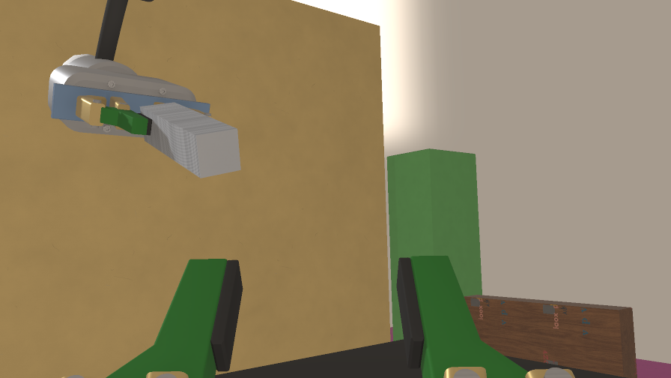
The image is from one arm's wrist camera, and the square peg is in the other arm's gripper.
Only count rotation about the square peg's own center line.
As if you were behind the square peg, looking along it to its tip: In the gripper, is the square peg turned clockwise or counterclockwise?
Clockwise

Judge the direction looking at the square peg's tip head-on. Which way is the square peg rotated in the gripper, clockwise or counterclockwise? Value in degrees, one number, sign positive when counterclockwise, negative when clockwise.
14

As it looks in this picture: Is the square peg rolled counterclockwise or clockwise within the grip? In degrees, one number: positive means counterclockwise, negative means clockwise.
14

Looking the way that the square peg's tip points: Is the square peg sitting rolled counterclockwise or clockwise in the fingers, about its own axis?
Clockwise

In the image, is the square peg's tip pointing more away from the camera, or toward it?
Toward
